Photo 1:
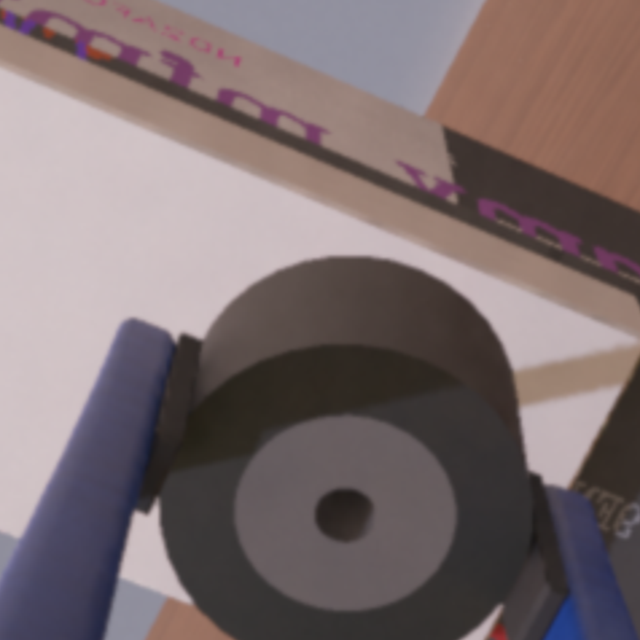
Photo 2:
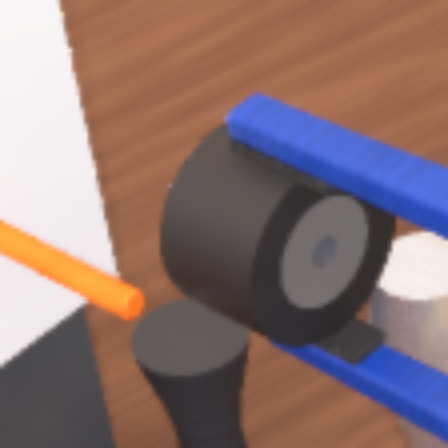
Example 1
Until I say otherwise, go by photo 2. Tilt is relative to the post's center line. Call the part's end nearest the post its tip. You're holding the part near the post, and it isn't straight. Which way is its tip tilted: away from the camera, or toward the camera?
away

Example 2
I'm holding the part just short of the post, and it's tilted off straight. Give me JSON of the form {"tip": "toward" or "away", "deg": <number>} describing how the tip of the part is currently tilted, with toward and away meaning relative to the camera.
{"tip": "away", "deg": 2}

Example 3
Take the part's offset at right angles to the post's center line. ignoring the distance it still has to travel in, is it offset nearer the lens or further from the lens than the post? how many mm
further from the lens, 7 mm

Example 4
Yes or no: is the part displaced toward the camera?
No

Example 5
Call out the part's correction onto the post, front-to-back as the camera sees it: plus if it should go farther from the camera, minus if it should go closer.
-7 mm

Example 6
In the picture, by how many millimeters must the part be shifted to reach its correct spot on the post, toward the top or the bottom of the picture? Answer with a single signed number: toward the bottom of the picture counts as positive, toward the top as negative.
+21 mm

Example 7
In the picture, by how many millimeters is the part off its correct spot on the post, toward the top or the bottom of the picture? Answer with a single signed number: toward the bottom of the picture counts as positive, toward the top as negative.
-21 mm

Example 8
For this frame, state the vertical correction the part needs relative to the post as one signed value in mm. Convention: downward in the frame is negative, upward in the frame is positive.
-21 mm
